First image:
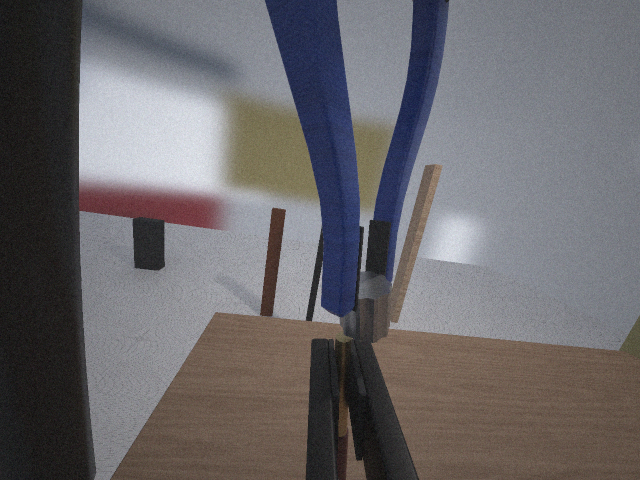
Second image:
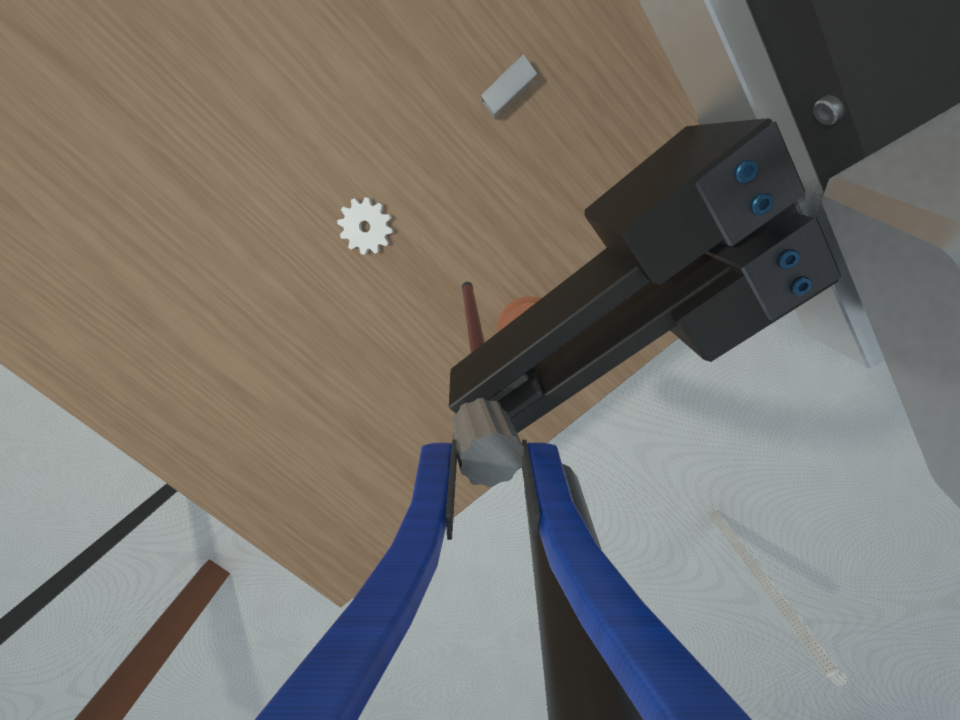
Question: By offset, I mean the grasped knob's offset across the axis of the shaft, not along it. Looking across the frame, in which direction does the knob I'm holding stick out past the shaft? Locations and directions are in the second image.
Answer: To the left.
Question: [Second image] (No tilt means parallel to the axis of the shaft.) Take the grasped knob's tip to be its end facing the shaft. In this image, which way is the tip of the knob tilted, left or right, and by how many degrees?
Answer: Left, 7 degrees
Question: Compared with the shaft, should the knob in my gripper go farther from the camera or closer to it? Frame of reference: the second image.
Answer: It should go farther from the camera.
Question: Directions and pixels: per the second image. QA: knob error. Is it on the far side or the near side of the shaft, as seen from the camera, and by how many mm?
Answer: Near side, 5 mm
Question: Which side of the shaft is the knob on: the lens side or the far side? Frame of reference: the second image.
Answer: the lens side
